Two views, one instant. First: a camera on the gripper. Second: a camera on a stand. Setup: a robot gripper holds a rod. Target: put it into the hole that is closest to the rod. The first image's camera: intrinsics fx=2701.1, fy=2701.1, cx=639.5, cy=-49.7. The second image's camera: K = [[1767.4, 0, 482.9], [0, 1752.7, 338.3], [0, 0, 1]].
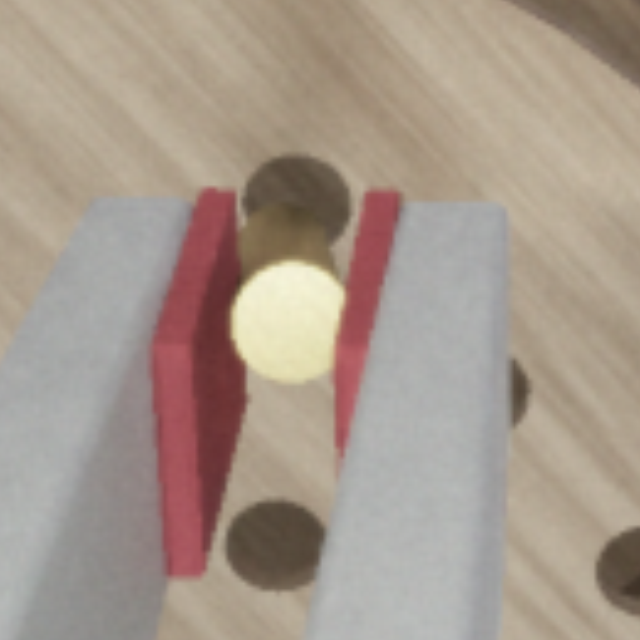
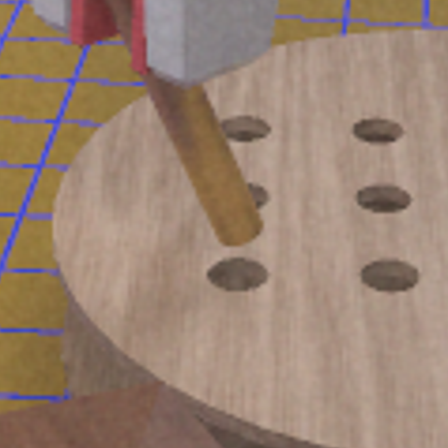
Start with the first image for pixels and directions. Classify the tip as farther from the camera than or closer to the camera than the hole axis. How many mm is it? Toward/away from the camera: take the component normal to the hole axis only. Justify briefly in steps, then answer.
The first image: tip at (282, 247), hole at (297, 205)
The second image: tip at (240, 229), hole at (238, 274)
Let g be the gap along the axis, d the offset away from the first image's camera, and s the offset to the right in the first image
s ≈ -0.3 mm
In the first image it looks 3.2 mm out along the axis: 0.41 g + 0.91 d = 3.2
In the second image it looks 5.9 mm out along the axis: 0.84 g + 0.31 d + 0.45 s = 5.9
Solving: g = 7.1 mm, d = 0.3 mm
Answer: Farther, 0.3 mm

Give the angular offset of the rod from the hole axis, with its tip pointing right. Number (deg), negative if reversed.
-2

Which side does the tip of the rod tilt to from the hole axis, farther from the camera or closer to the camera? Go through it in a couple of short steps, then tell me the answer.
If it were straight, the rod would be seen about 25° from end-on
It's seen about 5° from end-on
Its tail end leans 25 - 5 = 20° closer to the camera, so its tip points farther from the camera
Answer: Farther
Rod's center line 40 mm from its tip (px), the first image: (290, 311)
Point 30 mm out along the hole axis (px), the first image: (251, 399)
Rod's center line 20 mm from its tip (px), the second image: (187, 115)
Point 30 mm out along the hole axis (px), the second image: (235, 72)
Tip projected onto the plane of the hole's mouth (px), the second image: (240, 275)
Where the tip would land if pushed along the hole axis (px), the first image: (292, 206)
